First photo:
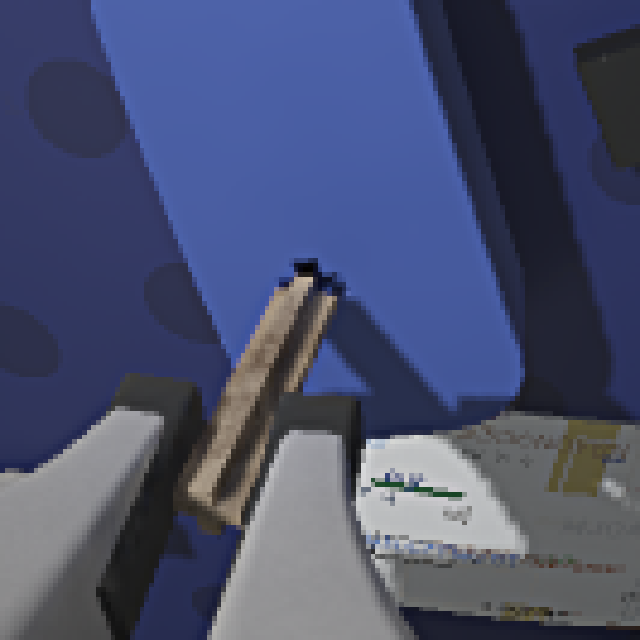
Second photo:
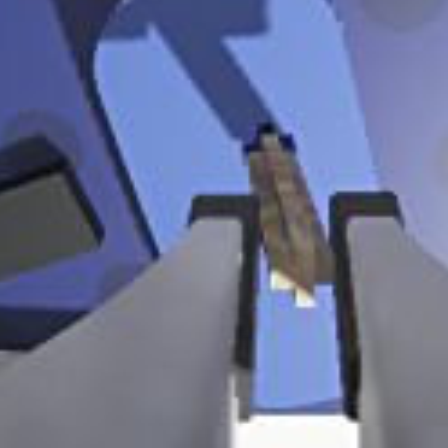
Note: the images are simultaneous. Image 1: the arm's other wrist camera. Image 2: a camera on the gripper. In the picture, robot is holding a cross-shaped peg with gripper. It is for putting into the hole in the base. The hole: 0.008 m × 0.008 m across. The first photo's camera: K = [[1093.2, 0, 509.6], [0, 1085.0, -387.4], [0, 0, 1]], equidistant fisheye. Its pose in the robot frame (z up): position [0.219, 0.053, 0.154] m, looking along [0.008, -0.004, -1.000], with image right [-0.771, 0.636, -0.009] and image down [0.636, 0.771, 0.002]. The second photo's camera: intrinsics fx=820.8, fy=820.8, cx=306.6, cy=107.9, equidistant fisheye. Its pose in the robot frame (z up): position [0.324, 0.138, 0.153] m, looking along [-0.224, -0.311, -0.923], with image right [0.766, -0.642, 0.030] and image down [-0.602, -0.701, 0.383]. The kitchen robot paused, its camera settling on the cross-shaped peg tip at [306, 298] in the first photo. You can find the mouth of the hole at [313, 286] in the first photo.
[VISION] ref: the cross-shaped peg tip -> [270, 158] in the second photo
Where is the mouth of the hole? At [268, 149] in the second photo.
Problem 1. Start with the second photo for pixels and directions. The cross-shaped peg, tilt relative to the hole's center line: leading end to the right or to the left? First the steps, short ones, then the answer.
Leading end at [270, 158]
30 mm back along its center line: [298, 255]
If it were straight, that would be at [267, 275]
The difference has a component of 29.7 px to the right
At about 8.99 px/mm, that's 29.7 / 8.99 = 3.3 mm
Its rear end leans asin(3.3 / 30) = 6° that way, so its leading end points to the left
Answer: Left
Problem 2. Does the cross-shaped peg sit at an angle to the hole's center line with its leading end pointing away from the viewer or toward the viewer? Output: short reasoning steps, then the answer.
If it were straight, the cross-shaped peg would be seen about 26° from end-on
It's seen about 22° from end-on
Its rear end leans 26 - 22 = 4° toward the viewer, so its leading end points away from the viewer
Answer: Away
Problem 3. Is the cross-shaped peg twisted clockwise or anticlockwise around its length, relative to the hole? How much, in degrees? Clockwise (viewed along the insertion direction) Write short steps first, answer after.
Across its leading end, its midline runs from [246, 159] to [294, 156]
Matched to the hole, that would run from [247, 165] to [293, 151]
So it's rolled about 14° clockwise
Answer: 14 degrees clockwise
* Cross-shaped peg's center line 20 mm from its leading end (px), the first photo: [254, 411]
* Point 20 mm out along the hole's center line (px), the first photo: [282, 389]
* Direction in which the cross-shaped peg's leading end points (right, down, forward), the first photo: [0.12, -0.08, 0.99]
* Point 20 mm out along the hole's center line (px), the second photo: [266, 218]
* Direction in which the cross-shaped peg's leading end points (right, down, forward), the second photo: [-0.14, -0.30, 0.94]
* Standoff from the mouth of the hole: 2.7 mm
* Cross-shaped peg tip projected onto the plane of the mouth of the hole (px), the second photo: [270, 150]
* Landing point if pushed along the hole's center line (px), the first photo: [310, 286]
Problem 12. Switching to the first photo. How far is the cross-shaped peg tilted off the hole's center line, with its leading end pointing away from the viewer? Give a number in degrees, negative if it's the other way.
-6
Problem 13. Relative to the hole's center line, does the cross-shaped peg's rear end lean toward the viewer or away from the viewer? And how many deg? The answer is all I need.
6 degrees away
